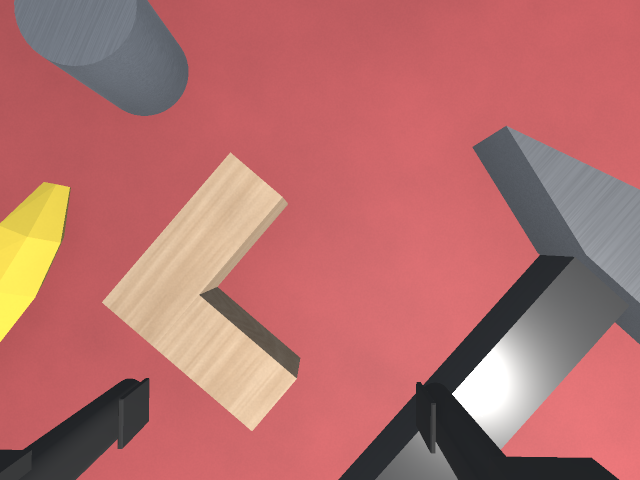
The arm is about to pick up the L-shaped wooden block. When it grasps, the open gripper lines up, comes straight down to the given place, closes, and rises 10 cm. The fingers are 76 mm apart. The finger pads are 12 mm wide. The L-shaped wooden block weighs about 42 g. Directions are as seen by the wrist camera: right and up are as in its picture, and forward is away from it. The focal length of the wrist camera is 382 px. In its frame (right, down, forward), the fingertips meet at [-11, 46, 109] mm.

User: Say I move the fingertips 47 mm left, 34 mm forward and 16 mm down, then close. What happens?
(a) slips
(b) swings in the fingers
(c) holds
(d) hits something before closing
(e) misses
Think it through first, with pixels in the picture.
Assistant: Open fingertips: [66, 403] and [268, 406]
Their height above the table: 17 mm
Way in: a finger hits the L-shaped wooden block at [269, 398].
Answer: d

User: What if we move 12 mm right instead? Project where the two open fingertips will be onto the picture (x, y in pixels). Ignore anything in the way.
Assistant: [191, 399] and [457, 403]

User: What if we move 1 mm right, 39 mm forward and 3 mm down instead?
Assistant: [195, 366] and [392, 368]

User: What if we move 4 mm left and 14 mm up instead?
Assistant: [134, 351] and [400, 354]

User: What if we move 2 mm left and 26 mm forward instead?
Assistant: [177, 369] and [392, 371]

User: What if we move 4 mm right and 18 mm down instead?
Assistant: [162, 462] and [428, 465]
